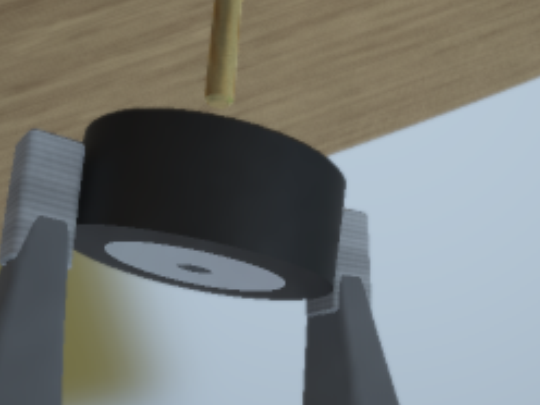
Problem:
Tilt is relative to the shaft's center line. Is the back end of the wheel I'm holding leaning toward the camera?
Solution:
Yes.
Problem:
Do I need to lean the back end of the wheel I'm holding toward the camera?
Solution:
No.
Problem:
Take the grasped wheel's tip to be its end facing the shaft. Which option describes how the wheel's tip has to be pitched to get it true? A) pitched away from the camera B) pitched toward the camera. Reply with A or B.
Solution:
B
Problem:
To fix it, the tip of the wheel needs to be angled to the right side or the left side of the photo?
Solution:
It needs to be angled to the left side.
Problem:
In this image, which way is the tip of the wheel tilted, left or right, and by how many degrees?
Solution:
Right, 7 degrees
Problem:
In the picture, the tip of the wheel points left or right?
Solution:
right
